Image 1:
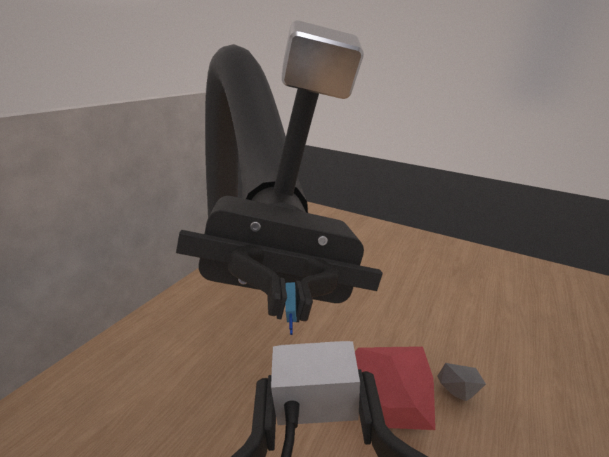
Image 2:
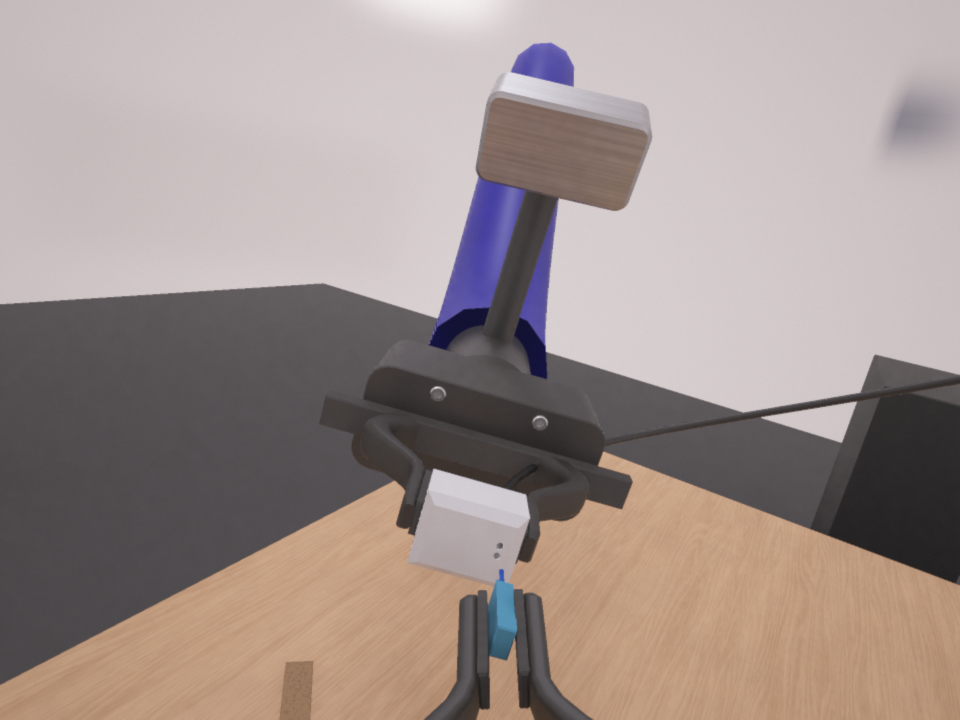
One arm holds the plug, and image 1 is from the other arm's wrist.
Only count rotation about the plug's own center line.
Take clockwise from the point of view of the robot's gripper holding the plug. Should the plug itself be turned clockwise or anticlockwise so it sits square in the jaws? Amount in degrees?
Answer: Anticlockwise, 18.6 deg

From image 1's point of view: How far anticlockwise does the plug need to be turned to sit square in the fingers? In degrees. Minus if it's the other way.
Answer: -18.6
